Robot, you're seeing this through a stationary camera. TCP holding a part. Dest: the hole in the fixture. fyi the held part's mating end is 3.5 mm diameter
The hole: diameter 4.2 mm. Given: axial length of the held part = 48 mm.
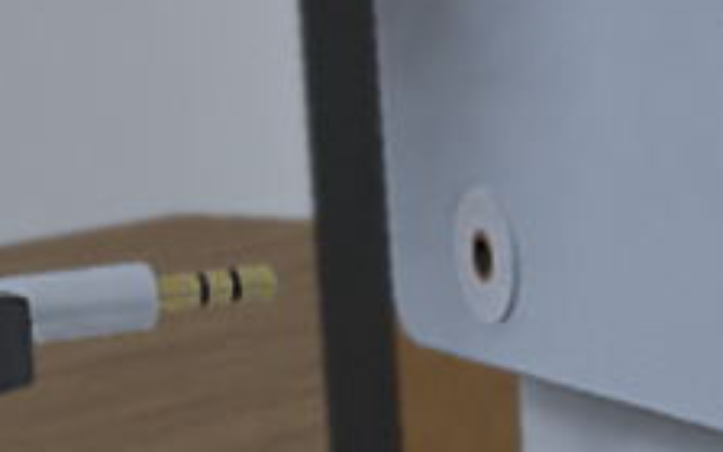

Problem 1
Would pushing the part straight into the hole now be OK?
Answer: Yes. It's lined up and straight, so guide it straight in.
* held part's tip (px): (272, 280)
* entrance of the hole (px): (482, 256)
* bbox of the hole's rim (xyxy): [474, 237, 490, 274]
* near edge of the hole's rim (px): (490, 255)
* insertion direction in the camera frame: [0.85, -0.13, 0.51]
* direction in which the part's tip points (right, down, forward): [0.85, -0.13, 0.51]
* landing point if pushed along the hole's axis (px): (482, 256)
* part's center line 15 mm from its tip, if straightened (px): (137, 296)
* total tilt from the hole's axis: 0°
